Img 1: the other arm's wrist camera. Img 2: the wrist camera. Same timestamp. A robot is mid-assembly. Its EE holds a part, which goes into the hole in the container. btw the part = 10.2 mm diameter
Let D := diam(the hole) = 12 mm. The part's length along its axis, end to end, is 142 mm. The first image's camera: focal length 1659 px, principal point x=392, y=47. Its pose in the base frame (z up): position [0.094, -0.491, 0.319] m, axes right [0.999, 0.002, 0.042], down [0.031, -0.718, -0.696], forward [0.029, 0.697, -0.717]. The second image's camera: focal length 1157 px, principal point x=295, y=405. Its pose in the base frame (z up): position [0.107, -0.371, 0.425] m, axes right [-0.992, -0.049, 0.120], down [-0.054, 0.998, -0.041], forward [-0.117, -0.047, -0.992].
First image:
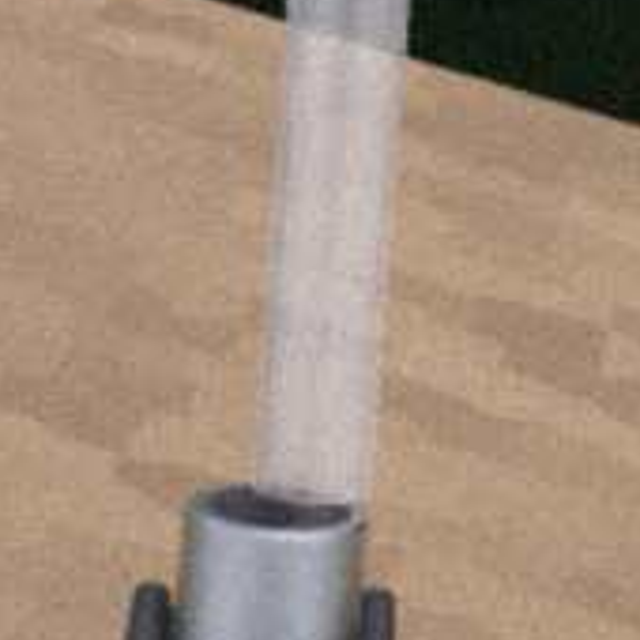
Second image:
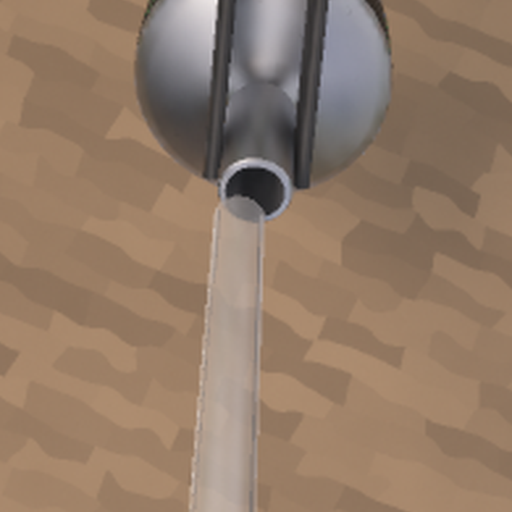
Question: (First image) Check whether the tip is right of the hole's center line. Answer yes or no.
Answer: Yes

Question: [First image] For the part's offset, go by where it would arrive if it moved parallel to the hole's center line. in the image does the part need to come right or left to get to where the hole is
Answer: left

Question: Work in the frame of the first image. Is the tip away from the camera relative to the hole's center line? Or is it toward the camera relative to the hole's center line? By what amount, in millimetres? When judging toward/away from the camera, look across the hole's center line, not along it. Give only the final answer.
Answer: Away, 6.1 mm

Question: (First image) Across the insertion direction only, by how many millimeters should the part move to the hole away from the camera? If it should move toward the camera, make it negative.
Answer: -6.1 mm
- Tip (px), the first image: x=311, y=487
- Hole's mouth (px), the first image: x=277, y=507
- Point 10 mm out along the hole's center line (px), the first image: x=289, y=384
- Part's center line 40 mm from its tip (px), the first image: x=347, y=17
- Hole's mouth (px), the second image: x=255, y=192
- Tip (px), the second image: x=239, y=217
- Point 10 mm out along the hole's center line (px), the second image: x=252, y=221
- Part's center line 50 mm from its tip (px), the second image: x=229, y=381
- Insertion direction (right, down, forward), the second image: [0.02, -0.69, 0.72]
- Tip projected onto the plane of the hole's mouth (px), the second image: x=239, y=216
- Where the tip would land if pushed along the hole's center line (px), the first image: x=310, y=490

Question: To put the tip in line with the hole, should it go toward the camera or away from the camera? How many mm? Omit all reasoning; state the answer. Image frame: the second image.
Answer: Toward, 6.1 mm

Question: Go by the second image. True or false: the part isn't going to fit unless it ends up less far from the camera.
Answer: True
